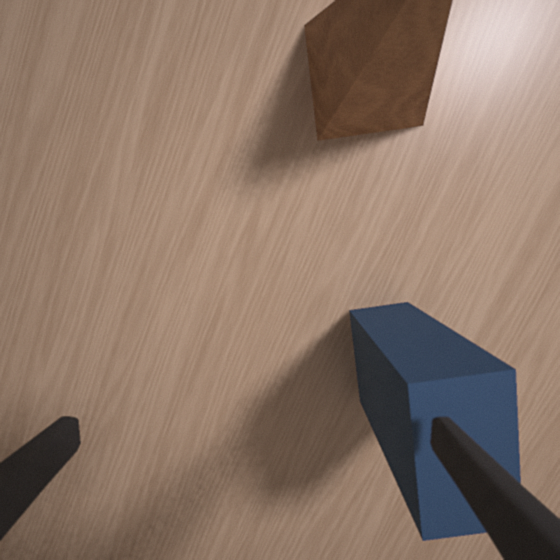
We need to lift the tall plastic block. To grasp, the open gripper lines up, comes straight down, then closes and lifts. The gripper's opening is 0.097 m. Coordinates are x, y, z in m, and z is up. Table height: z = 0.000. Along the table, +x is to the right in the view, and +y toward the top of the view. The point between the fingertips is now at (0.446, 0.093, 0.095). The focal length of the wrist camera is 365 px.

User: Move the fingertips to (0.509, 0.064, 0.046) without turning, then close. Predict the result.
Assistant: It's held firmly, and lifts cleanly.

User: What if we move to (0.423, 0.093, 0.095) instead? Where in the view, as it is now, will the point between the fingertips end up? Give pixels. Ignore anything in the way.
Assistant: (169, 432)

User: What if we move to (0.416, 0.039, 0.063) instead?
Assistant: (183, 514)

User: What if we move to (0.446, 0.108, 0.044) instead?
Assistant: (263, 326)

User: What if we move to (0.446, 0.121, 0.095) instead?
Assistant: (254, 334)
